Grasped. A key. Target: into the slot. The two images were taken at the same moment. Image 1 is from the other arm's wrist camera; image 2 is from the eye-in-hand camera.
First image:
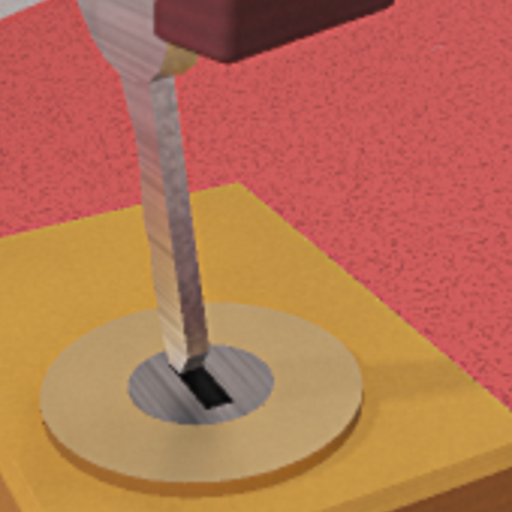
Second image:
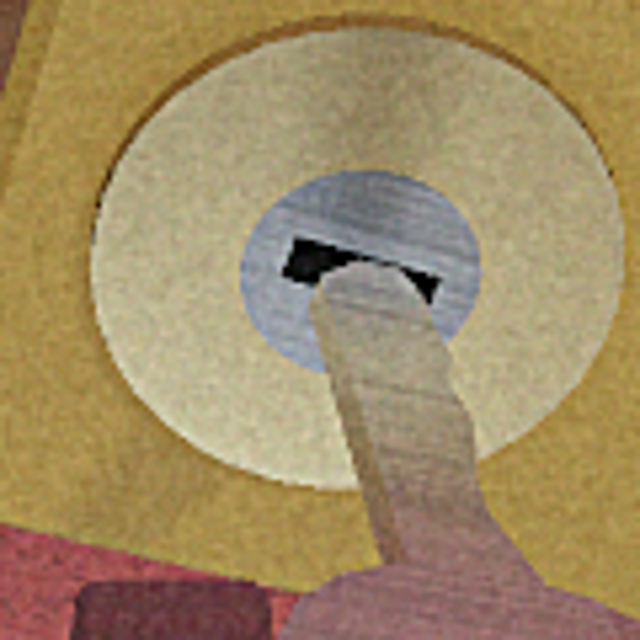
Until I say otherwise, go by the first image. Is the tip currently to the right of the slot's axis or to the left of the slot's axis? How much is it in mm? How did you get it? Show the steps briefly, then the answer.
Tip at (185, 364), slot at (200, 383)
Gap along the axis ≈ 2.6 mm
Pushed straight in, it lands at (186, 386)
Its miss has a component of 14.4 px left
Scale that way ≈ 10.16 px/mm
Offset = 14.4 / 10.16 = 1.4 mm
=> 1.4 mm left
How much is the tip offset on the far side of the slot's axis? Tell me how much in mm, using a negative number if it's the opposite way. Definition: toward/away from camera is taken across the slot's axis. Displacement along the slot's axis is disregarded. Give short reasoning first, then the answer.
The first image: tip at (185, 364), slot at (200, 383)
The second image: tip at (374, 280), slot at (361, 277)
Let g be the gap along the axis, d the offset away from the first image's camera, and s the offset to the right in the first image
s ≈ -1.4 mm
In the first image it looks 1.9 mm out along the axis: 0.83 g + 0.55 d = 1.9
In the second image it looks 0.7 mm across the axis (right is positive): 0.65 d - 0.76 s = 0.7
Solving: g = 2.7 mm, d = -0.6 mm
=> -0.6
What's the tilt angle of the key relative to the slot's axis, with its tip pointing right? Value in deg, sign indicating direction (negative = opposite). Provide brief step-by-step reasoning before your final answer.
Tip at (185, 364)
30 mm back along its center line: (142, 65)
If it were straight, that would be at (169, 70)
The difference has a component of 26.7 px left
At about 11.52 px/mm, that's 26.7 / 11.52 = 2.3 mm
Its back end leans asin(2.3 / 30) = 4° that way, so its tip points right
=> +4
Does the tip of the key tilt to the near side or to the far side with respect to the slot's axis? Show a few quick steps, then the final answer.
Tip at (185, 364)
30 mm back along its center line: (142, 65)
If it were straight, that would be at (169, 70)
The difference has a component of 7.8 px to the far side
At about 3.77 px/mm, that's 7.8 / 3.77 = 2.1 mm
Its back end leans asin(2.1 / 30) = 4° that way, so its tip points to the near side
=> Near side
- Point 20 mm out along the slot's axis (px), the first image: (191, 198)
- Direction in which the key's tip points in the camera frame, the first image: [0.09, 0.87, 0.48]
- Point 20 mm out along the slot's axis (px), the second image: (388, 482)
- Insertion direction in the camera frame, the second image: [-0.10, -0.68, 0.73]
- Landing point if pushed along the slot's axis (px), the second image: (370, 256)
